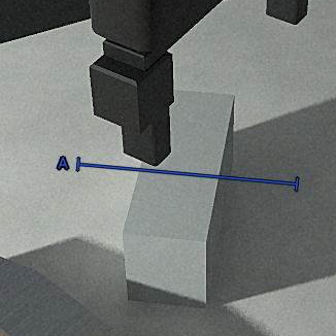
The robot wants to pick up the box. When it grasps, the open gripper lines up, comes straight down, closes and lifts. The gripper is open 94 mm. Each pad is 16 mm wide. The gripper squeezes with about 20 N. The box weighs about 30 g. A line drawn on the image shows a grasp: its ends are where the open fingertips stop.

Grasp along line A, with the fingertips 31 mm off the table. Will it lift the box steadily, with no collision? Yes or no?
Yes
